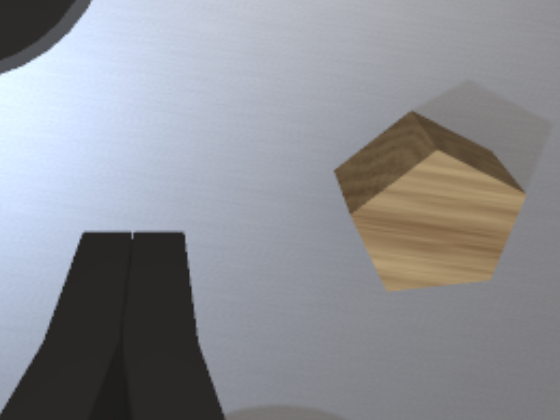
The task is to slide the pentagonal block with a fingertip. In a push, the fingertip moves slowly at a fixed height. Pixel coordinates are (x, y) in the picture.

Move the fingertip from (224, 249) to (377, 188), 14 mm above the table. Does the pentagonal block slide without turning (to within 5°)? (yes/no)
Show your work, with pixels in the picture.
In the picture, it goes mostly right.
The center of mass is at (424, 204).
The push's line passes above the center of mass.
Pushing right, above the center of mass, turns it clockwise.
Answer: no
